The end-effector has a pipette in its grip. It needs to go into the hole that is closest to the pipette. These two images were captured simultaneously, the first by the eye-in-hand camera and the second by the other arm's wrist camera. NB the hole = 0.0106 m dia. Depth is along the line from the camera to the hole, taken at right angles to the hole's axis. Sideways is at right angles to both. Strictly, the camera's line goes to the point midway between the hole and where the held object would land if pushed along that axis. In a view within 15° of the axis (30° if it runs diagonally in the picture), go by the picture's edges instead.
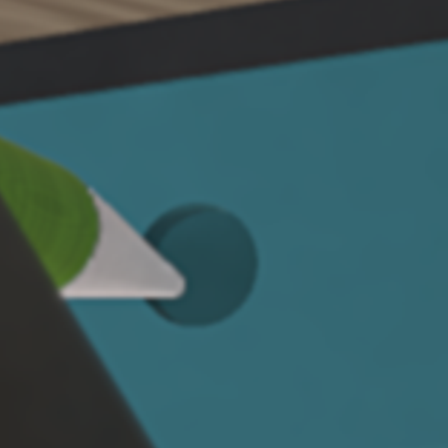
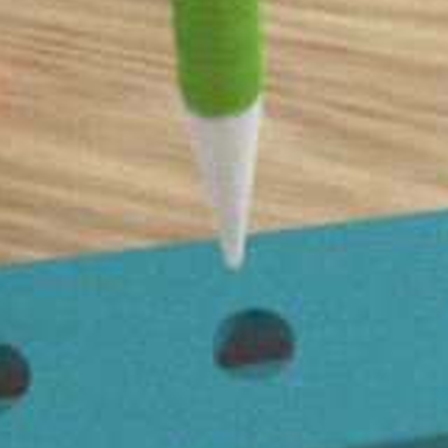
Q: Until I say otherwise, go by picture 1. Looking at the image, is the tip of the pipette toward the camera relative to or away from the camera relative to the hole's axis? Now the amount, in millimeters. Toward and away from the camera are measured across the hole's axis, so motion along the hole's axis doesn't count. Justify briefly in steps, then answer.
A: Picture 1: leading end at [172, 284], hole at [195, 264]
Picture 2: leading end at [233, 261], hole at [253, 344]
Let g be the gap along the axis, d the offset away from picture 1's camera, and s the offset downward in picture 1
s ≈ 2.2 mm
In picture 1 it looks 1.0 mm out along the axis: 0.3 g + 0.95 d - 0.02 s = 1.0
In picture 2 it looks 10.0 mm out along the axis: 0.54 g - 0.37 d + 0.76 s = 10.0
Solving: g = 13.3 mm, d = -3.1 mm
Answer: toward, 3.1 mm
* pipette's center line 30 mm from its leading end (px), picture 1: [48, 234]
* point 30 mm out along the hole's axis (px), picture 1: [82, 215]
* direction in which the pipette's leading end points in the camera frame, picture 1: [0.43, 0.16, 0.89]
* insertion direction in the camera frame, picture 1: [0.43, 0.16, 0.89]
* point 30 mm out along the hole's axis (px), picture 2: [244, 199]
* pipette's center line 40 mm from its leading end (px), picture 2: [218, 44]
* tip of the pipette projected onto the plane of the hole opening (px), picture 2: [238, 322]
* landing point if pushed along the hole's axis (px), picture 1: [218, 303]
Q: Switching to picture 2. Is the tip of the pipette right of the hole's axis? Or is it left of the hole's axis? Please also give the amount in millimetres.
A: left, 1.8 mm
